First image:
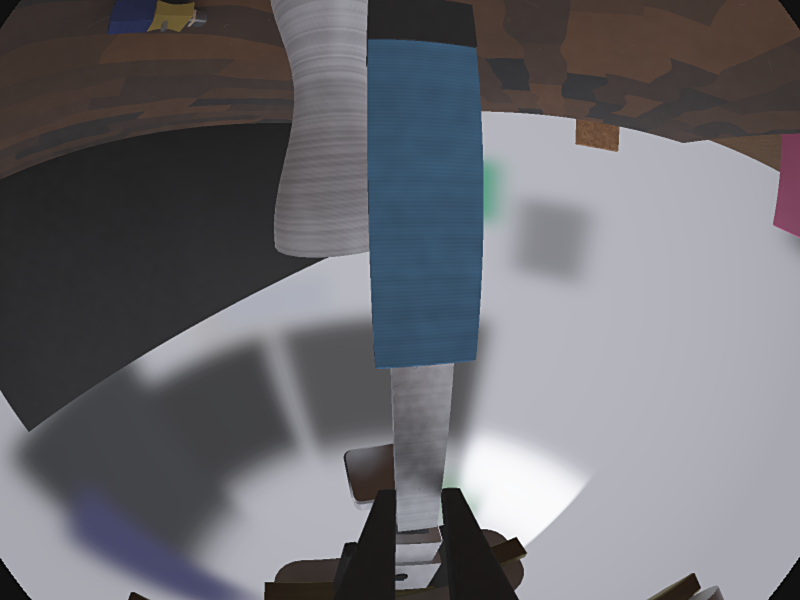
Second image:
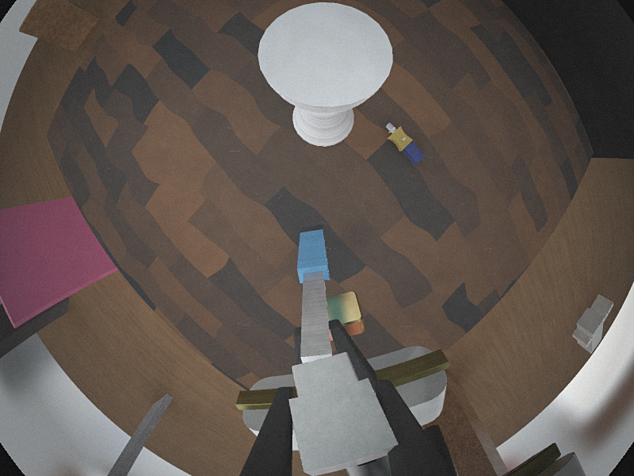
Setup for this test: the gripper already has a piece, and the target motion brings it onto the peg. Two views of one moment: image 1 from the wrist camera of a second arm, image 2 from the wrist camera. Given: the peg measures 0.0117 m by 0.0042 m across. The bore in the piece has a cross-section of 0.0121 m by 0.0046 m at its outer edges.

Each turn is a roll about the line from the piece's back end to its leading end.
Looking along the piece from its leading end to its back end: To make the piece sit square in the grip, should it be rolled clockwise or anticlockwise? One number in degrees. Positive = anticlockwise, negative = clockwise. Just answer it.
7
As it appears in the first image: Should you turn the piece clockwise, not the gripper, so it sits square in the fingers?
No
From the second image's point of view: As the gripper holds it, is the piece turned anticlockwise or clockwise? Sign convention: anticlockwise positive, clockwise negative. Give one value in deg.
7
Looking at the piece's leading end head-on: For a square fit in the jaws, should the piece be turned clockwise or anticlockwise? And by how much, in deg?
7° anticlockwise
